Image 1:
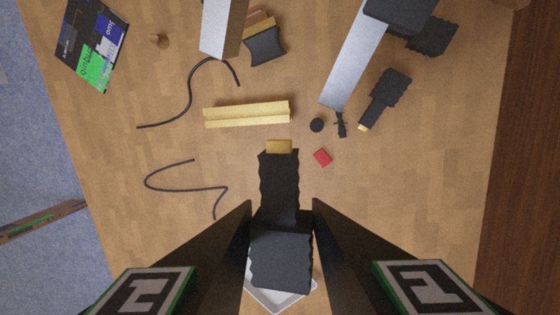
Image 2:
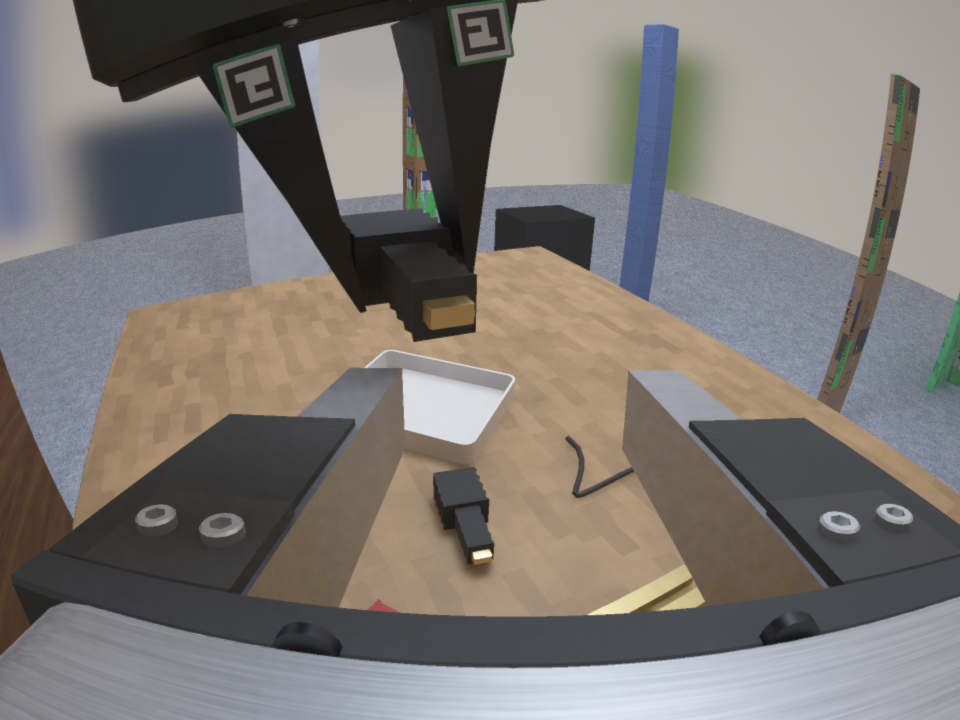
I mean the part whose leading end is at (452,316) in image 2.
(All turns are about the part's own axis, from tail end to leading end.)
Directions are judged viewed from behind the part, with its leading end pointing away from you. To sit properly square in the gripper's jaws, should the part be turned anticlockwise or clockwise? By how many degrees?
Clockwise, 13 degrees

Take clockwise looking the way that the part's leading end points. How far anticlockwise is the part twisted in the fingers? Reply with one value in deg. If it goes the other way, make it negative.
13

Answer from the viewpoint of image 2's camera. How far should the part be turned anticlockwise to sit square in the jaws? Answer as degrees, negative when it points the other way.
13

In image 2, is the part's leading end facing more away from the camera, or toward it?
Toward
